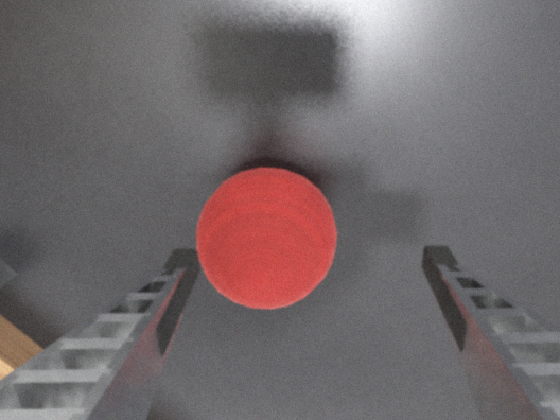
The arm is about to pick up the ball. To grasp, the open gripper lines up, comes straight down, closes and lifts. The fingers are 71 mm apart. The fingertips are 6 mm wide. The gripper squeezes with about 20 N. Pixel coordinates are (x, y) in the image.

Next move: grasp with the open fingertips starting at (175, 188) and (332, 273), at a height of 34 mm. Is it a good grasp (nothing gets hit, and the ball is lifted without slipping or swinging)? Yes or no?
Yes
